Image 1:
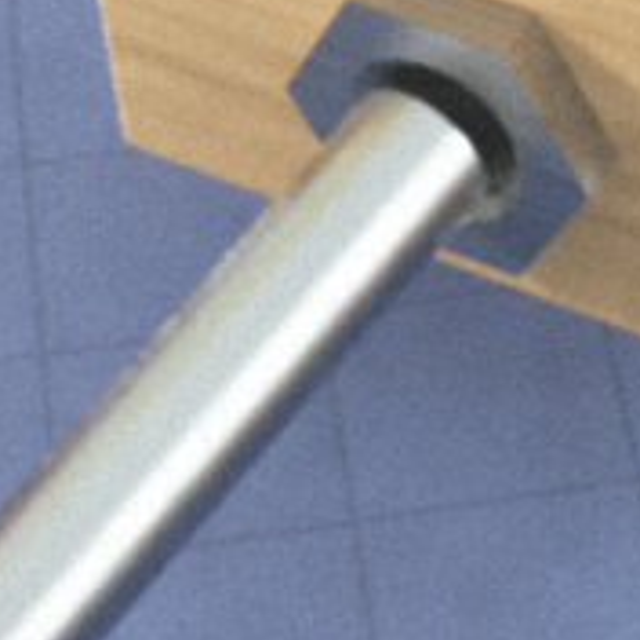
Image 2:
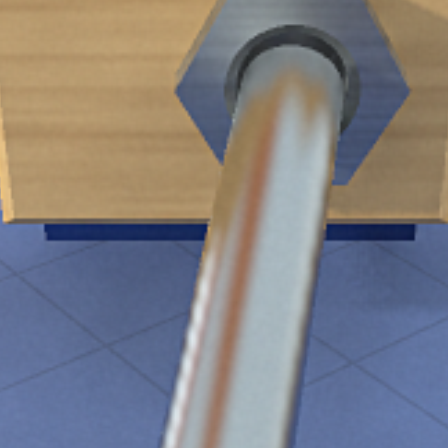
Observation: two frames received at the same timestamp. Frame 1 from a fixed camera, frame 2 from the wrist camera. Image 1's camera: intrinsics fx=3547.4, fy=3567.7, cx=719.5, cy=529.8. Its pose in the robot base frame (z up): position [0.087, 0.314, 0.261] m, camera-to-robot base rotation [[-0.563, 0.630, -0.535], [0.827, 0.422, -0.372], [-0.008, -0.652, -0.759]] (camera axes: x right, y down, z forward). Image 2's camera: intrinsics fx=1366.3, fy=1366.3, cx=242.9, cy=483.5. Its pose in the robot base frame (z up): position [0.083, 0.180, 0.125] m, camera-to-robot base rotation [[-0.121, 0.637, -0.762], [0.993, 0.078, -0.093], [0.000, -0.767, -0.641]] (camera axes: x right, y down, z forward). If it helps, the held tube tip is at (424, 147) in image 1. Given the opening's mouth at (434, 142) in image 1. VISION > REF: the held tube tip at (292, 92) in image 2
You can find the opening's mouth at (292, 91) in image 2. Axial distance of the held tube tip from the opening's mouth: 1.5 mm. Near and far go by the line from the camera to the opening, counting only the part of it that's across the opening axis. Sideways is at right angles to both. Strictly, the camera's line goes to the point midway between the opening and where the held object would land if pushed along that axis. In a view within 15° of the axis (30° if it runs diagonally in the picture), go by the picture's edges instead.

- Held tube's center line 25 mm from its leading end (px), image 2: (269, 214)
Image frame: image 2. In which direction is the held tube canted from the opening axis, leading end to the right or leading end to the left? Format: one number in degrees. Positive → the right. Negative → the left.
8.0
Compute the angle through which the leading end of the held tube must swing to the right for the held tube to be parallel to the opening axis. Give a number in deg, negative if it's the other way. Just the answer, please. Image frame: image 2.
-8.0
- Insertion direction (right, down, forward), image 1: [0.46, -0.68, 0.58]
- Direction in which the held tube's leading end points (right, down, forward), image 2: [0.13, -0.75, 0.65]
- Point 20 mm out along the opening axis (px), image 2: (297, 164)
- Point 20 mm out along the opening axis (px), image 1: (312, 291)
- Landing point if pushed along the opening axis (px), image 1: (433, 136)
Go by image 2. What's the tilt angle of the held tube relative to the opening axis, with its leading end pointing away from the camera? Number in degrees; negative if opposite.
-8.3
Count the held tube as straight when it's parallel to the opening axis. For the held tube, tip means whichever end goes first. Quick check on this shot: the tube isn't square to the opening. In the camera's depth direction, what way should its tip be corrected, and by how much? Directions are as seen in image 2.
Away from the camera, 8.3°
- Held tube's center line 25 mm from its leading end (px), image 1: (244, 353)
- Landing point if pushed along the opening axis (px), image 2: (292, 87)
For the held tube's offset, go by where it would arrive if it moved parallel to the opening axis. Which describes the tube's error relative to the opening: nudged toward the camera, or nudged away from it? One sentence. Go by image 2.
It's nudged toward the camera.
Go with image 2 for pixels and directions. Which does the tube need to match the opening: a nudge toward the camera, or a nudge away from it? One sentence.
It needs a nudge away from the camera.
